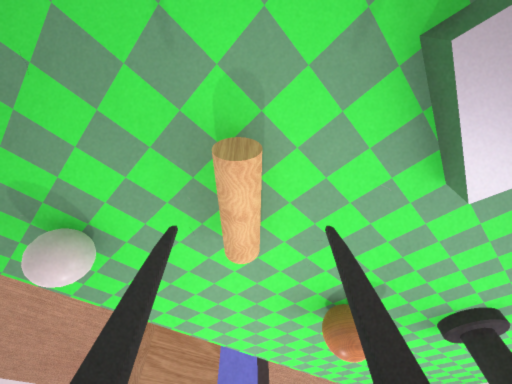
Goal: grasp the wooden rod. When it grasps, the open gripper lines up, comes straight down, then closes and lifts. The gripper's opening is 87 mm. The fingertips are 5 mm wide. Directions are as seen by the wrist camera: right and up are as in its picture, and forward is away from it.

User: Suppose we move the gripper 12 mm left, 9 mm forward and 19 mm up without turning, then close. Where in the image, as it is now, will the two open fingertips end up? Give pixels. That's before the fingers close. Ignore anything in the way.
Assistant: (163, 194) and (302, 195)

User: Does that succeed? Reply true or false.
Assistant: false

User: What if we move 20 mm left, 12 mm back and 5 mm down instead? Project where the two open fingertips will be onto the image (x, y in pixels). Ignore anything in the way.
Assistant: (131, 240) and (294, 240)
